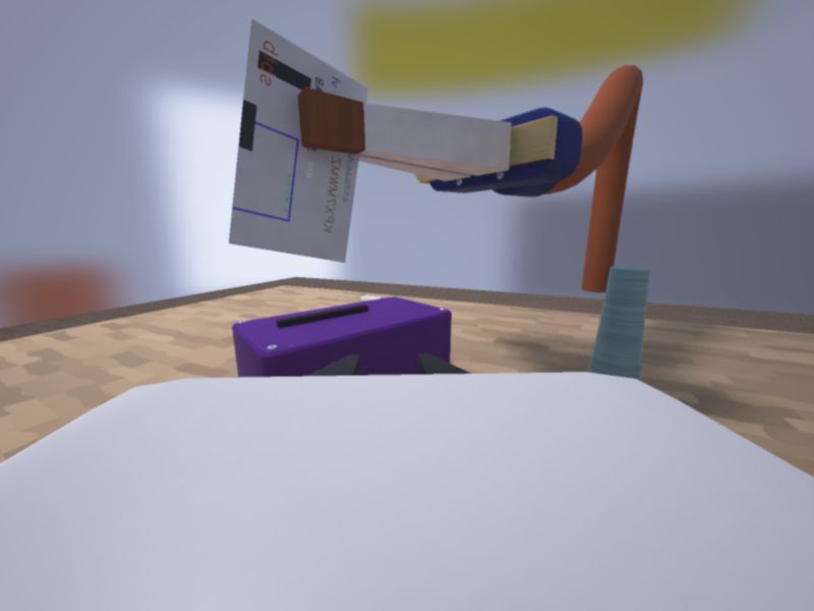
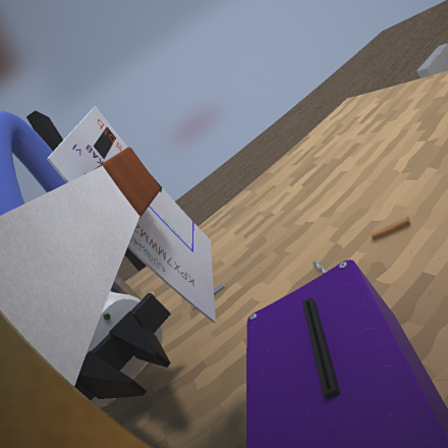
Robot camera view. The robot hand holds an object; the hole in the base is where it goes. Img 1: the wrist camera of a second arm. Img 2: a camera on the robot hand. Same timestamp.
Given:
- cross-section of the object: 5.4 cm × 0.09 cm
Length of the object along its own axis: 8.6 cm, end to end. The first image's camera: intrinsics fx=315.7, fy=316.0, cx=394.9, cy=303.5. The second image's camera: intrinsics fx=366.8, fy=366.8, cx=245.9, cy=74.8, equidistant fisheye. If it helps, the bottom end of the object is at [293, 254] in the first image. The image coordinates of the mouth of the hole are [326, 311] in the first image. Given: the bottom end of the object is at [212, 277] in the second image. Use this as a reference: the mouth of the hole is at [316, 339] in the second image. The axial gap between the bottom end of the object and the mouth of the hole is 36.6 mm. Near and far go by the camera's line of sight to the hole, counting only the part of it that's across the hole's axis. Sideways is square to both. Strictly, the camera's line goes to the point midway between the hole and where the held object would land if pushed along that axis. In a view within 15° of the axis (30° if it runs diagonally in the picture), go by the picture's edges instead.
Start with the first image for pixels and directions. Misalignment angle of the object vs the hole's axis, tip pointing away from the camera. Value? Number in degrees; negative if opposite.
-6
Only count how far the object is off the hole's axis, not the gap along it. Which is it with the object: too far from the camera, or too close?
Too close to the camera, 35 mm.
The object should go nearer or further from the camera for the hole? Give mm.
Further, 35 mm.
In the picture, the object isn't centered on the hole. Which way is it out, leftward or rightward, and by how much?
Leftward, 14 mm
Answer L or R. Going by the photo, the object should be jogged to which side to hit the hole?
R
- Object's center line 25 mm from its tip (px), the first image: [300, 199]
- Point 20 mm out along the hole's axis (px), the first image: [324, 278]
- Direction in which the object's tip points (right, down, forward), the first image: [-0.14, 0.99, 0.08]
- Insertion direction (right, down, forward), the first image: [0.01, 0.97, 0.22]
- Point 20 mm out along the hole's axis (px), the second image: [289, 311]
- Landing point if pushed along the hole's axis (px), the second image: [259, 326]
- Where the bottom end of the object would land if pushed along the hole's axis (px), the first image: [299, 330]
